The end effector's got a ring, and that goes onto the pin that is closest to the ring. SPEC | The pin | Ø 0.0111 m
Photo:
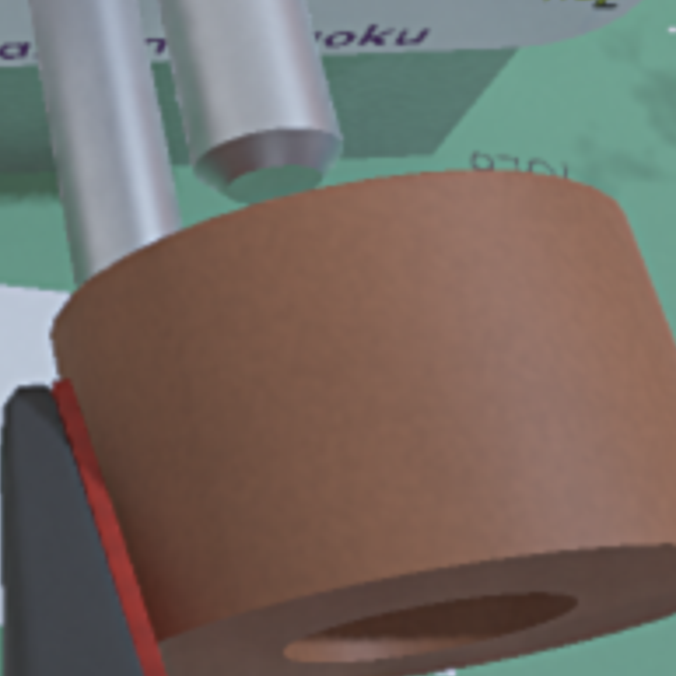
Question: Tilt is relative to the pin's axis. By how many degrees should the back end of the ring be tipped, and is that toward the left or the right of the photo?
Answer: 2°, toward the left.
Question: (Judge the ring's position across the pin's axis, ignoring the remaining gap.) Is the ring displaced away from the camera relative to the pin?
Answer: No
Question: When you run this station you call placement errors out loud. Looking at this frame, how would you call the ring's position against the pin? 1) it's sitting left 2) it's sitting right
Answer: 2
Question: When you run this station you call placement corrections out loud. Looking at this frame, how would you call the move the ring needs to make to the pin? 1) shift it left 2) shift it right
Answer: 1
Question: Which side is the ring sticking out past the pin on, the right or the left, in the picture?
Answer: right
